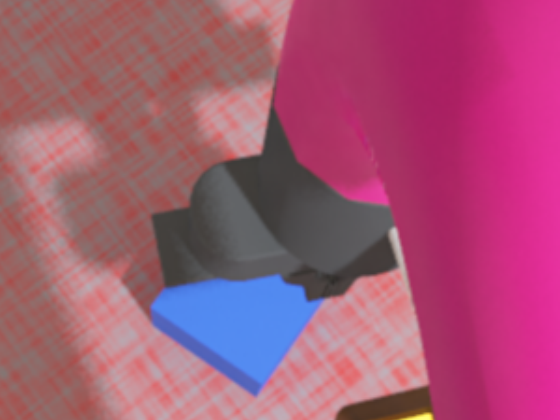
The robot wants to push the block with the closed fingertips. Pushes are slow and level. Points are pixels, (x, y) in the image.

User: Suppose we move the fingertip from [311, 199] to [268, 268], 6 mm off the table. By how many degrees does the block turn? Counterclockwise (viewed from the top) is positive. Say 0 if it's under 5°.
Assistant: 0

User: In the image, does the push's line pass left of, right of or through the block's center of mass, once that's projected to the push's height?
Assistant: Through it

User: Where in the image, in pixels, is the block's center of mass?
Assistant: [243, 300]
